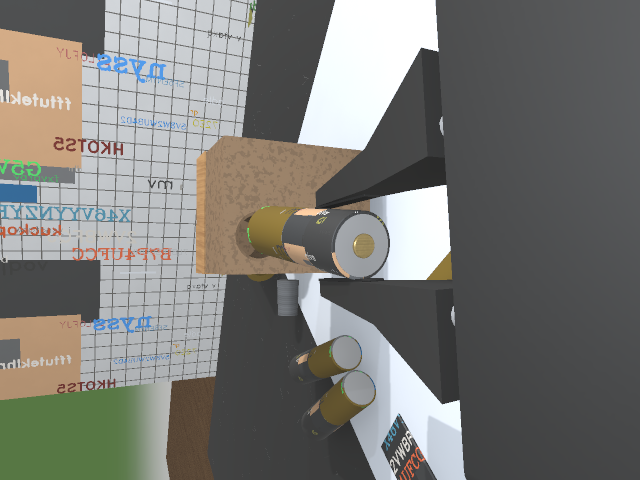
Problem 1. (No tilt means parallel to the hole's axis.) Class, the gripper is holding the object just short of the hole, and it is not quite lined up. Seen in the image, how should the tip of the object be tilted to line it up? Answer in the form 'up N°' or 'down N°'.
down 7°
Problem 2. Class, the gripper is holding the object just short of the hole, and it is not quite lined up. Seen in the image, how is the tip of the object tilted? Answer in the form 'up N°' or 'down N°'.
up 7°
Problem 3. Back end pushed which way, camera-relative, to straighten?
Toward the camera.
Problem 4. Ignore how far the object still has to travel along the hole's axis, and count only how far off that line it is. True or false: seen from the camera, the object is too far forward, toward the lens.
True
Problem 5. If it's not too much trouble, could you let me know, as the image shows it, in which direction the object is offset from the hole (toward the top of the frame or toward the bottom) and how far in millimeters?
Toward the top of the frame, 1.9 mm
